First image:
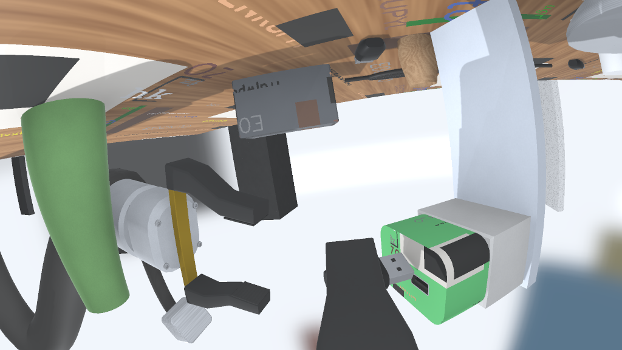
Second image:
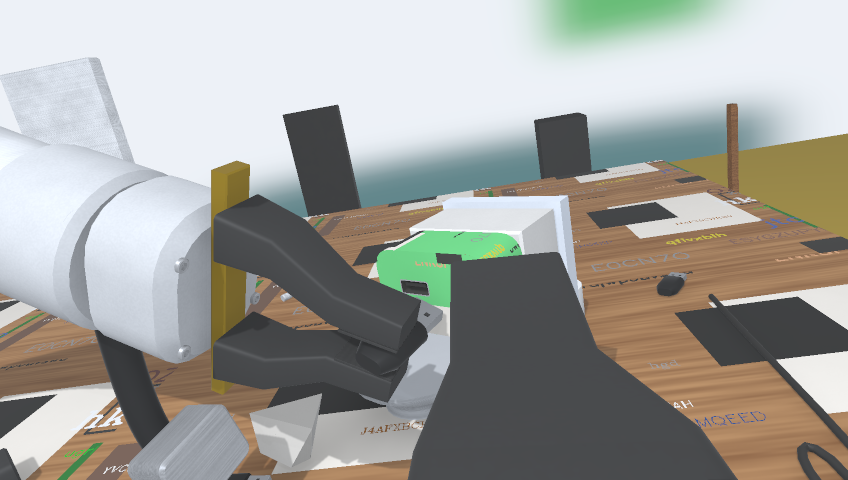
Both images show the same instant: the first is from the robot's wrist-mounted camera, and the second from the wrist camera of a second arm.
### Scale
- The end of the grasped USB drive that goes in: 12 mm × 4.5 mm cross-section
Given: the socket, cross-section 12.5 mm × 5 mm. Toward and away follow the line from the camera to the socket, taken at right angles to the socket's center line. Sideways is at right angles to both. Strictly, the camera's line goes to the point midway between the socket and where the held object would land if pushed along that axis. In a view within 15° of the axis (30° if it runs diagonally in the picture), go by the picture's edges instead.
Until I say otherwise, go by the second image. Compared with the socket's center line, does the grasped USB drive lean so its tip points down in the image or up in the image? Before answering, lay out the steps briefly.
Tip at (429,307)
30 mm back along its center line: (376,355)
If it were straight, that would be at (374,348)
The difference has a component of 7.4 px down in the image
At about 3.13 px/mm, that's 7.4 / 3.13 = 2.4 mm
Its rear end leans asin(2.4 / 30) = 5° that way, so its tip points up in the image
Final answer: Up

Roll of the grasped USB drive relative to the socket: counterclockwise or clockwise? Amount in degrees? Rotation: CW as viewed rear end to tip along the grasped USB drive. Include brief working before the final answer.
Across its tip, its midline runs from (415,300) to (442,315)
Matched to the socket, that would run from (416,306) to (442,309)
So it's rolled about 22° clockwise
Final answer: Clockwise, 22°

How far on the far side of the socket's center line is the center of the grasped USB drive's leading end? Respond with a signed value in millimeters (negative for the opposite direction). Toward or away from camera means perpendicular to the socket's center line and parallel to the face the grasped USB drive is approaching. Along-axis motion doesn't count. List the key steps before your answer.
The second image: tip at (429,307), socket at (414,287)
The first image: tip at (406,265), socket at (419,283)
Let g be the gap along the axis, d the offset away from the second image's camera, and s the offset downward in the second image
s ≈ 9.1 mm
In the second image it looks -0.4 mm out along the axis: 0.72 g + 0.69 d - 0.02 s = -0.4
In the first image it looks 2.3 mm out along the axis: 0.88 g - 0.47 d - 0.05 s = 2.3
Solving: g = 1.9 mm, d = -2.3 mm
Final answer: -2.3
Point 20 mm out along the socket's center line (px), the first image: (375,300)
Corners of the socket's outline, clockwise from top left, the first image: (411,272), (428,284), (428,295), (411,282)
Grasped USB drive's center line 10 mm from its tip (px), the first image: (385,270)
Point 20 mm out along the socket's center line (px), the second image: (379,311)
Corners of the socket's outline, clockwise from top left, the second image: (400,280), (426,282), (429,295), (403,292)
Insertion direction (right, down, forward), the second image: [0.57, -0.33, 0.75]
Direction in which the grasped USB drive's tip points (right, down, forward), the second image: [0.55, -0.41, 0.73]
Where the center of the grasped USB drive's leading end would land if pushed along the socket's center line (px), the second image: (432,305)
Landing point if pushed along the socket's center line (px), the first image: (410,263)

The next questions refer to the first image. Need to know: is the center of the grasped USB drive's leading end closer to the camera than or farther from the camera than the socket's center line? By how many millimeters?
Farther, 1.7 mm

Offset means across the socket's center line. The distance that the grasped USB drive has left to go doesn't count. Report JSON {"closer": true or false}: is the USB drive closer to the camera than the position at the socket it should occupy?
{"closer": false}
